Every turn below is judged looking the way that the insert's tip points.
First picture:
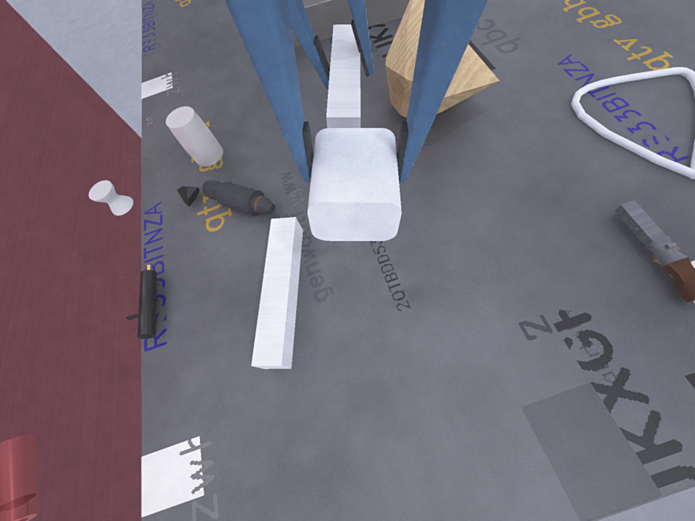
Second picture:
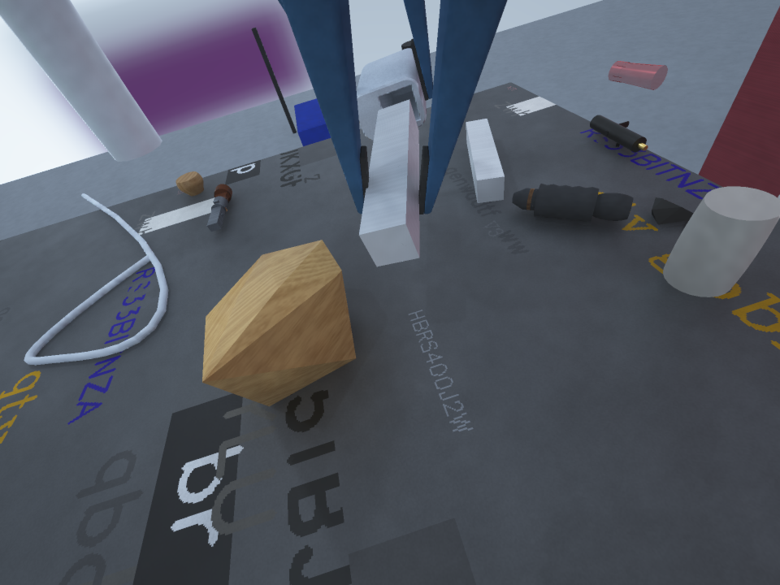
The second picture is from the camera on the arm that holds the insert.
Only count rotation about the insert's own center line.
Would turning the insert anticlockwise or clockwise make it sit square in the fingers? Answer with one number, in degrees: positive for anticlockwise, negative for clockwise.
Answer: -19
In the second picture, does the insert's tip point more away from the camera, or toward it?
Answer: away
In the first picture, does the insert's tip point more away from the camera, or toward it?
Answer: toward
